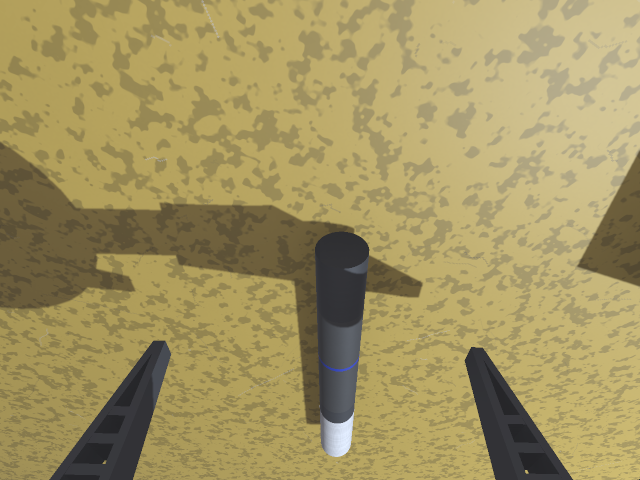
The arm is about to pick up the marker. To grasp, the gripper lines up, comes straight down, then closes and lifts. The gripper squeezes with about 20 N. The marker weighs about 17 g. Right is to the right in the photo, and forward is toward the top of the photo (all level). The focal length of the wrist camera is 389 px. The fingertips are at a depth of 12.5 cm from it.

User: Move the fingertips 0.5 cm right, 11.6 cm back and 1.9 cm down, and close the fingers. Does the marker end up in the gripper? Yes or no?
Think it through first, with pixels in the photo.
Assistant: Open fingertips: (241, 434) and (413, 438)
Their height above the table: 0.3 cm
Way in: clear.
Between the pads: nothing. They close 0.4 cm to the side of it.
Answer: No

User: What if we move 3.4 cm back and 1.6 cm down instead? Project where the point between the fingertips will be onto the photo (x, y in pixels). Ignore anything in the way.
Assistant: (319, 362)
